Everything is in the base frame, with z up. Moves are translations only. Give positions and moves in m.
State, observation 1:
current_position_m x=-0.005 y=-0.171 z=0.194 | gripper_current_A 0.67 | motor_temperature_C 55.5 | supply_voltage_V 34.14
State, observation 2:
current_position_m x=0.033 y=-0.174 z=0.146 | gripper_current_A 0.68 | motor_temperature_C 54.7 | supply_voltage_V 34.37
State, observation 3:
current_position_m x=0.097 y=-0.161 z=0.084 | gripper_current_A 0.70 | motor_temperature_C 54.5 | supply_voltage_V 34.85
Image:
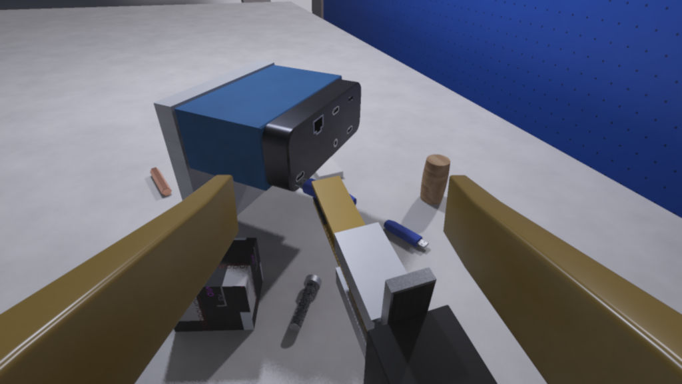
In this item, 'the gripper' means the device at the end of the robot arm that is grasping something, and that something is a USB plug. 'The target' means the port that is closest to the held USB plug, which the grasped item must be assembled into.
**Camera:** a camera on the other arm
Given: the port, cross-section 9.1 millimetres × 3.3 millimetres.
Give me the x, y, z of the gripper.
x=0.097 y=-0.161 z=0.084
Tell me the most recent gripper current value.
0.70 A
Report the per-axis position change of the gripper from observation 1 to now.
x=0.102 y=0.010 z=-0.110
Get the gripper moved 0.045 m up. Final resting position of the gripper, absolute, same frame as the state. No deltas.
x=0.097 y=-0.161 z=0.129
